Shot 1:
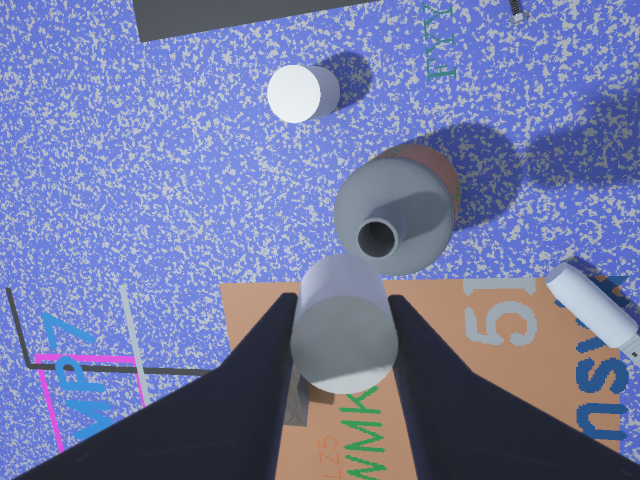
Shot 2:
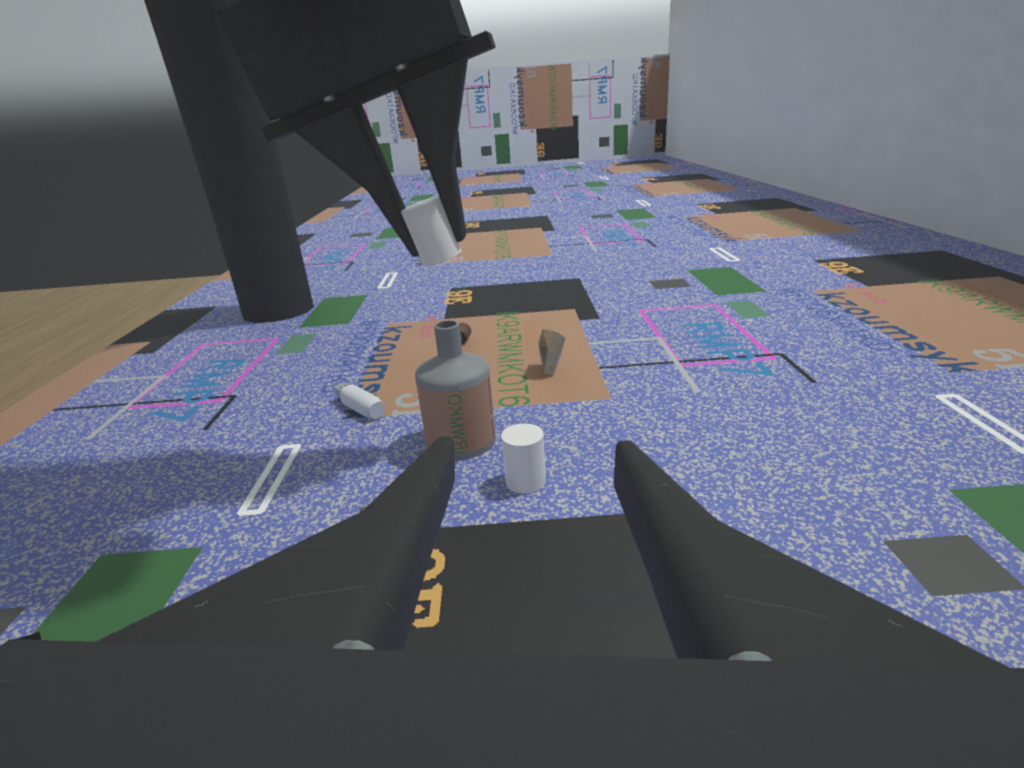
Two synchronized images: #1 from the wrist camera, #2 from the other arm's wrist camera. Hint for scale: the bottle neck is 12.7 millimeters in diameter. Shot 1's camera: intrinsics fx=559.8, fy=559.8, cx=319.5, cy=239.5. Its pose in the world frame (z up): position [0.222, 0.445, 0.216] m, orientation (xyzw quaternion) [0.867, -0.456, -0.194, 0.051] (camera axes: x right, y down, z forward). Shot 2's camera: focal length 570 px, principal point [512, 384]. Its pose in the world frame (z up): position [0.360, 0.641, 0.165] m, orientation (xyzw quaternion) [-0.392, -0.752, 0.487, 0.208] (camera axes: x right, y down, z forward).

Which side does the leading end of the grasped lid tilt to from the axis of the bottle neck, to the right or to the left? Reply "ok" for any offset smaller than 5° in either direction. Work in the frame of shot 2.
right
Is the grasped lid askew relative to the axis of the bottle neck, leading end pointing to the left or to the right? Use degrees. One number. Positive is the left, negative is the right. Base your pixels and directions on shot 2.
-15.4
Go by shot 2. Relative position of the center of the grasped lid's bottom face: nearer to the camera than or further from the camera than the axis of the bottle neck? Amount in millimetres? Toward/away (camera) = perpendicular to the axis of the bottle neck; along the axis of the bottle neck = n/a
further, 3.8 mm
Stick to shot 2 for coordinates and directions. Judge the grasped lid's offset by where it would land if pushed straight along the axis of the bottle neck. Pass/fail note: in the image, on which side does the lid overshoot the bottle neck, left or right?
Right
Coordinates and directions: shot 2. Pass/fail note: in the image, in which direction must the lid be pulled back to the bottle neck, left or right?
Left
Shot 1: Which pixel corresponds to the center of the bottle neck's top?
[376, 239]
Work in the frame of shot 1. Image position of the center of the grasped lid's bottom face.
[342, 294]
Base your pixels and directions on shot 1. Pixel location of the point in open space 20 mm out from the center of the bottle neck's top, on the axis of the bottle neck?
[360, 261]
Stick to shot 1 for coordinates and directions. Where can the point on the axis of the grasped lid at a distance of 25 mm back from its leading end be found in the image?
[343, 341]
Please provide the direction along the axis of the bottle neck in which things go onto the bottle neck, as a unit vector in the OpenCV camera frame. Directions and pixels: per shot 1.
[0.29, -0.27, 0.92]
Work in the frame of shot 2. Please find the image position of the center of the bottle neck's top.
[446, 324]
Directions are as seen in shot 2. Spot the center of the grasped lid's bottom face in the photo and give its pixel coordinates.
[442, 258]
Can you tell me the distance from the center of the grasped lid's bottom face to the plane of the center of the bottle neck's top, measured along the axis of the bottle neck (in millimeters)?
32.2 mm
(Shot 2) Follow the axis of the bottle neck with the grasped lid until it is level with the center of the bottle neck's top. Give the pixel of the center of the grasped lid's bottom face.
[450, 321]
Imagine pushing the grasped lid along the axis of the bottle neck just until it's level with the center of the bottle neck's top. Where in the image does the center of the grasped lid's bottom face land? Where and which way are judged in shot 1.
[371, 253]
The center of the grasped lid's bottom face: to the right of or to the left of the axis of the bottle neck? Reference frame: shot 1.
left
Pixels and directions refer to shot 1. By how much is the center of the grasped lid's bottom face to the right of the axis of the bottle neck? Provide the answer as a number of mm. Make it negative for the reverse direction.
-1.3
